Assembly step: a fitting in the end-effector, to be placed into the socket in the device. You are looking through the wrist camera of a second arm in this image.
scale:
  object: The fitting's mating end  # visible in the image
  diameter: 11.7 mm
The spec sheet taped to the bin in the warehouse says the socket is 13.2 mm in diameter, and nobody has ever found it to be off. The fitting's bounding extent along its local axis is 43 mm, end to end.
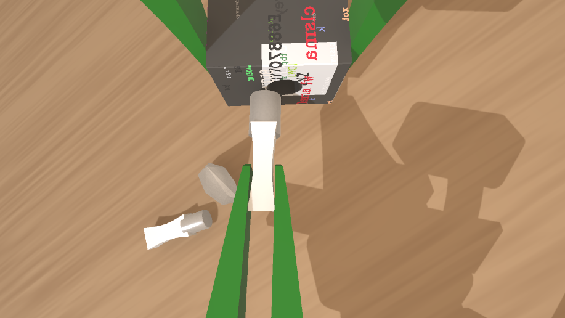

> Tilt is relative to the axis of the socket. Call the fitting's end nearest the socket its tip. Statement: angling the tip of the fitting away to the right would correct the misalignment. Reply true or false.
false
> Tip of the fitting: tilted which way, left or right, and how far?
2° to the right
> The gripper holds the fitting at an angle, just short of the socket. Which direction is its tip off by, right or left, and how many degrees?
Right, 2 degrees
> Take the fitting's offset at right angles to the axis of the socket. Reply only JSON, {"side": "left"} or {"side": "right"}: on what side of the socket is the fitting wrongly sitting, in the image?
{"side": "left"}
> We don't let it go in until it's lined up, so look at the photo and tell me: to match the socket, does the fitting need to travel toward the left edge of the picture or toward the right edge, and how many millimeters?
Toward the right edge, 7.2 mm
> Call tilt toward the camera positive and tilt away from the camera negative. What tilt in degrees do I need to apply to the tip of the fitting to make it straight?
+2°
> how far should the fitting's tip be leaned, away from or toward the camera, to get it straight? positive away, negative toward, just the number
-2°
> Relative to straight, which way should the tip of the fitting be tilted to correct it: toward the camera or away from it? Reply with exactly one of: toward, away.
toward
